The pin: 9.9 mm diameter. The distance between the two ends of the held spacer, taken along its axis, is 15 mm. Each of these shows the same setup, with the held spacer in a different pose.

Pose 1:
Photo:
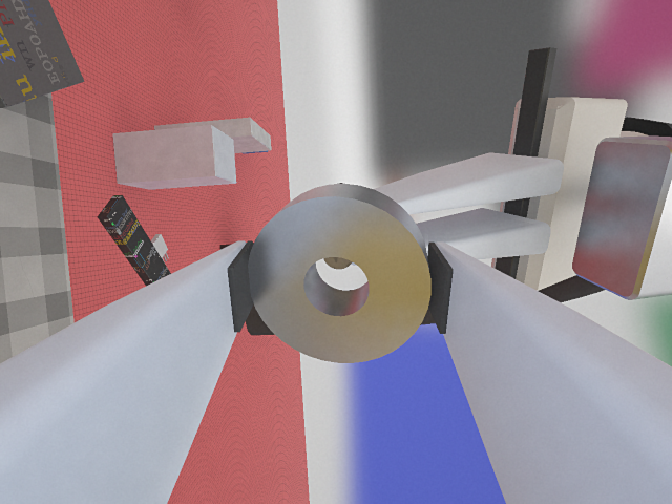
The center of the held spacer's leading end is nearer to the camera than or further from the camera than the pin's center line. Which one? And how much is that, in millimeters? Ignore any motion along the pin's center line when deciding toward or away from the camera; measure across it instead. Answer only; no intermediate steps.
2 mm further

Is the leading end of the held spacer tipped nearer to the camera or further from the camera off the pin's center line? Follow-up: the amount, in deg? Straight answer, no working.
2.5° nearer
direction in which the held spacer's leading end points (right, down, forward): [0.16, -0.39, 0.91]
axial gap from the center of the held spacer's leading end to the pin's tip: 4 mm

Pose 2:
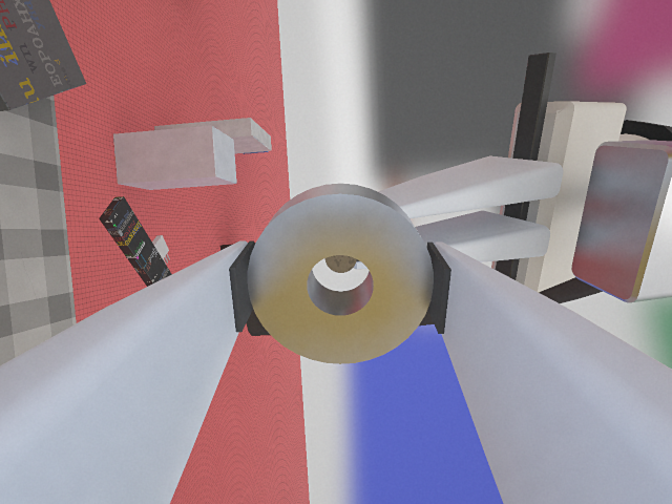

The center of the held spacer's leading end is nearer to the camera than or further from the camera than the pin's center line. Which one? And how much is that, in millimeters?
0 mm

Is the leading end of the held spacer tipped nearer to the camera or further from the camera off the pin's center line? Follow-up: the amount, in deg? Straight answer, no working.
0.0°
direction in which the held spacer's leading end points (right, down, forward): [0.01, -0.35, 0.94]
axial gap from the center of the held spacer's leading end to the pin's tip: 5 mm

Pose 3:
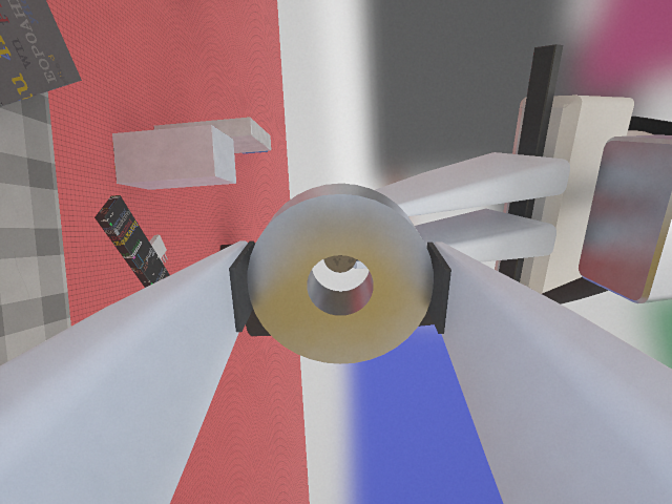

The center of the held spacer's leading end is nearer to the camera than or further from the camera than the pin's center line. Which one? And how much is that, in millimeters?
2 mm further

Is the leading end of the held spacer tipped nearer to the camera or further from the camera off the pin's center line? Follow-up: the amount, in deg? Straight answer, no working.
0.2° nearer
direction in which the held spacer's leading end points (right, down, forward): [0.01, -0.36, 0.93]
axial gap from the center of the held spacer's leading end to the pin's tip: 0 mm

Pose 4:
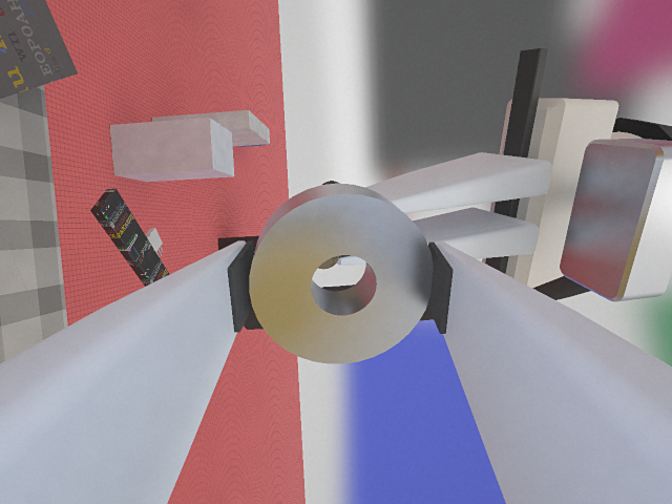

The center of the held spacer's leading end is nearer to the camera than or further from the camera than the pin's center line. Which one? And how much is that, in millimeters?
1 mm further

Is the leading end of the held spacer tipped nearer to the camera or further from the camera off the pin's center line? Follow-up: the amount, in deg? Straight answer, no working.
1.5° further
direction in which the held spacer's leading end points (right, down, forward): [-0.12, -0.35, 0.93]
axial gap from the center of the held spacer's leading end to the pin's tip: 5 mm

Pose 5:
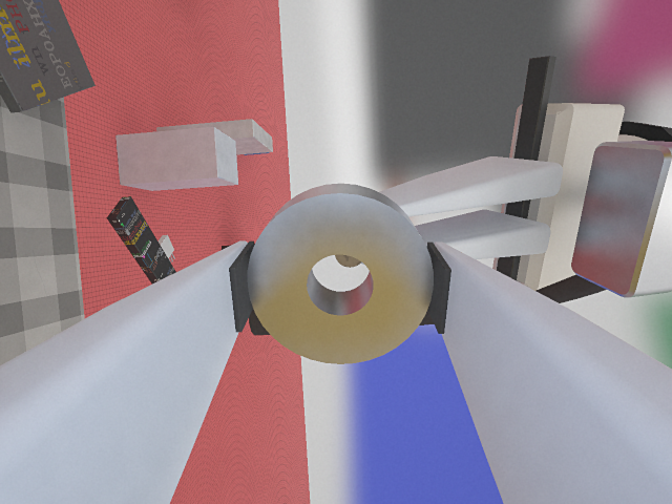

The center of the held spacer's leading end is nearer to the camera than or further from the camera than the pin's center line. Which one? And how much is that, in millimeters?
0 mm

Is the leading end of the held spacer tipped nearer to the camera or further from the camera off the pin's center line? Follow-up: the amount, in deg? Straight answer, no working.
0.4° further
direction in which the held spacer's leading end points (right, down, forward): [0.02, -0.34, 0.94]
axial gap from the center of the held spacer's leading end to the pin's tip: 11 mm

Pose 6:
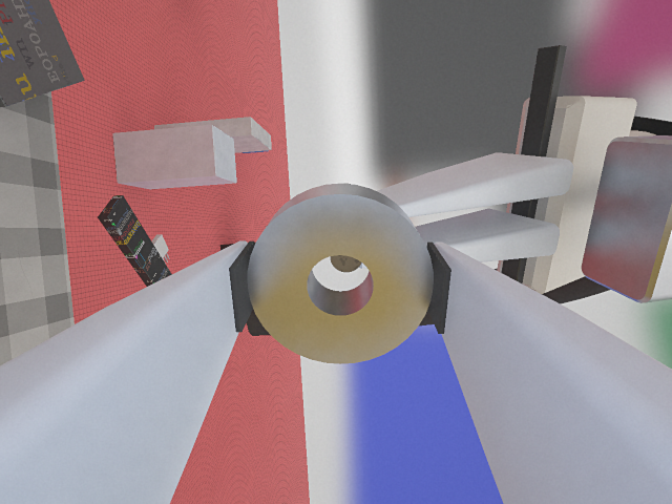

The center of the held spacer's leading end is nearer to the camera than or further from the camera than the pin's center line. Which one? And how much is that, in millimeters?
2 mm further

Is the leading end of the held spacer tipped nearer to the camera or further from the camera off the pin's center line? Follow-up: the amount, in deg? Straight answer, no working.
0.1° nearer
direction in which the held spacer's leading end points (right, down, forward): [0.01, -0.35, 0.93]
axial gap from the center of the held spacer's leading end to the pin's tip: 1 mm
